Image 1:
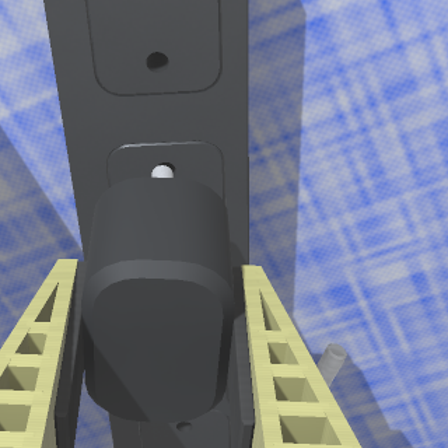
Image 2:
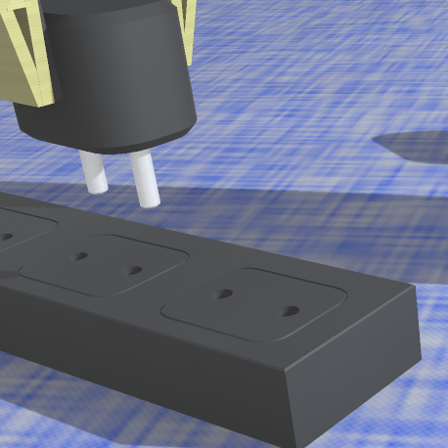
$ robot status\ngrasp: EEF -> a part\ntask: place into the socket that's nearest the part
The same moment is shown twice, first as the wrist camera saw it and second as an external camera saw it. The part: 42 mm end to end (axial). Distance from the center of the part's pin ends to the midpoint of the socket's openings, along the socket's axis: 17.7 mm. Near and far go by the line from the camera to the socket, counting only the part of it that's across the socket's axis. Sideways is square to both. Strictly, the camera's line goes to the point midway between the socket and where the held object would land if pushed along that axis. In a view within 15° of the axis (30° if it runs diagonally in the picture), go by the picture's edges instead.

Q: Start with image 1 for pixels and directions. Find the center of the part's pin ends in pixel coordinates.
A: (161, 208)

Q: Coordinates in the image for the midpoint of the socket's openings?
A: (167, 202)

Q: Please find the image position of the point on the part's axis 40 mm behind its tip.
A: (156, 345)

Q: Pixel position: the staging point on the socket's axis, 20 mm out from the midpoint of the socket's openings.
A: (166, 256)

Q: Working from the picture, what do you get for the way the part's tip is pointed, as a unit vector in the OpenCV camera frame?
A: [0.04, -0.58, 0.81]

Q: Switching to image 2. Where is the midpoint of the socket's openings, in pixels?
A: (103, 263)

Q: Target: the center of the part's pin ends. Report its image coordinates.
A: (124, 198)

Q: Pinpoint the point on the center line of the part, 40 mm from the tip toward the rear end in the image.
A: (83, 13)

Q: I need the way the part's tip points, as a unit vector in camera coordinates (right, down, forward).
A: [0.06, 0.88, 0.46]

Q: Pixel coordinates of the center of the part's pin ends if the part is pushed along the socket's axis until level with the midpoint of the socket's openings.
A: (140, 271)

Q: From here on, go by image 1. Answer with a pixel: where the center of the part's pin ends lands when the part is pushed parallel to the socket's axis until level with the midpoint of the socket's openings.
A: (162, 162)

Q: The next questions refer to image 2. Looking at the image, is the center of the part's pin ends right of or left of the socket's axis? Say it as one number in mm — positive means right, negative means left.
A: 7.5

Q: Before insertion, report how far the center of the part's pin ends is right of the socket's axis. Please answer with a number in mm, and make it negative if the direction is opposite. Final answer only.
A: 7.5

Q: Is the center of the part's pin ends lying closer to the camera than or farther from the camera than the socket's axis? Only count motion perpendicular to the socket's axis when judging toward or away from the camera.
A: closer

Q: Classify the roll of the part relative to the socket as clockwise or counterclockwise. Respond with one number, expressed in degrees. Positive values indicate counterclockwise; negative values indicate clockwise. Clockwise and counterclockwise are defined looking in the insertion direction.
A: -5.2

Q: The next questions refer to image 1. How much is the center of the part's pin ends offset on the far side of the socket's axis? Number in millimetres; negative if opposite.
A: -11.7

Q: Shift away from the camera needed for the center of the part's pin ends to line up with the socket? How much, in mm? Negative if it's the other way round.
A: 11.7

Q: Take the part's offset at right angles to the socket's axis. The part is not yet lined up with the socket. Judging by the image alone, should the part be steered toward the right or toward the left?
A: Toward the right
